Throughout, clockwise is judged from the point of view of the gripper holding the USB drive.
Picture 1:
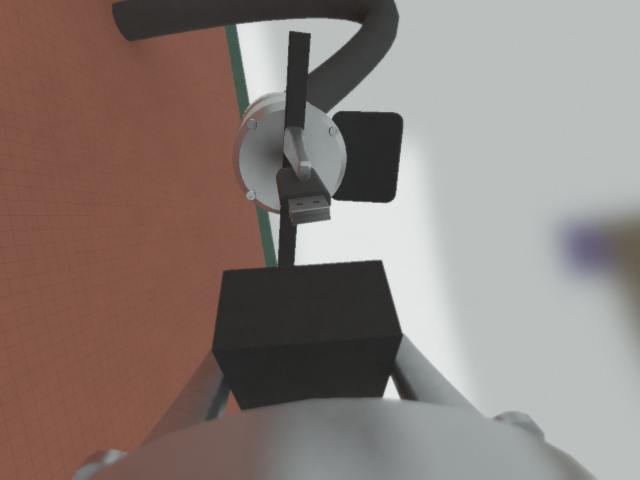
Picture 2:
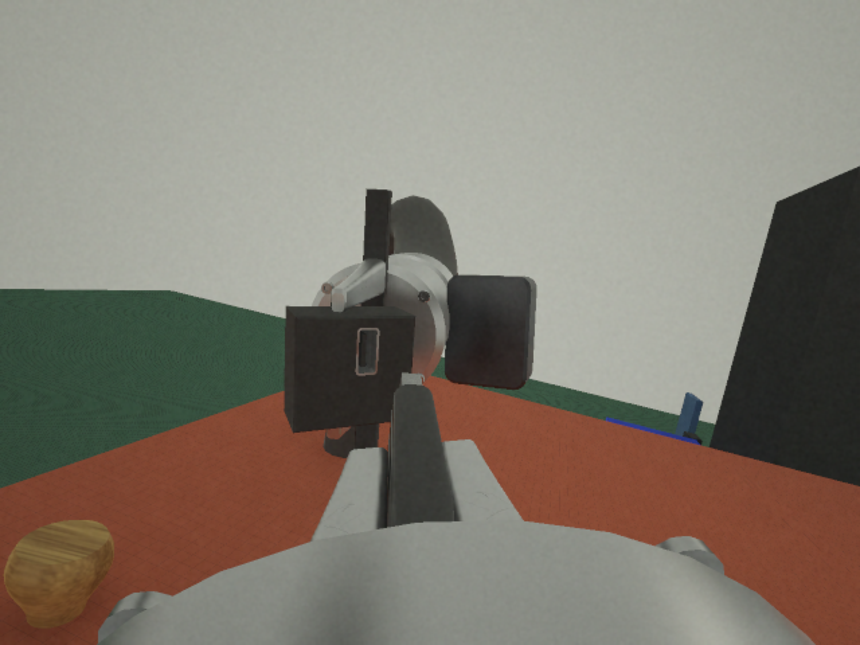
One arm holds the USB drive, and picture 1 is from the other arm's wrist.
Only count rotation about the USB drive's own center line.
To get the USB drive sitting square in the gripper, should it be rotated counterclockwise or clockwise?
counterclockwise
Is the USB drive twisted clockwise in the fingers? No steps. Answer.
yes
